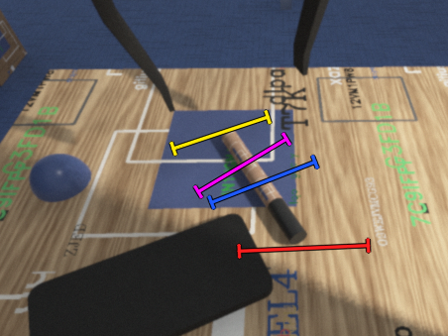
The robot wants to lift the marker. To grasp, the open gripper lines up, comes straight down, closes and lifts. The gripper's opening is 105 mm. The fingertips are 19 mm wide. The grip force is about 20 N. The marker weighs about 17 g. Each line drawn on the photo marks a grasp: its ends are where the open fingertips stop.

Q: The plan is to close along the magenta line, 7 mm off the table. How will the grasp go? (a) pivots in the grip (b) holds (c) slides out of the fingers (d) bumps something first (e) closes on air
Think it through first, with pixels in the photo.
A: Open fingertips: (198, 191) and (286, 139)
Way in: clear.
The fingers overlap it by 9 mm from their tips.
Width at the pads: 19 mm
Once gripped, the pads press on it head-on.
Weight: about 17 g
Center of mass: (260, 182), 29 mm horizontally from the middle of where it's gripped
The pads can hold that.
Answer: b
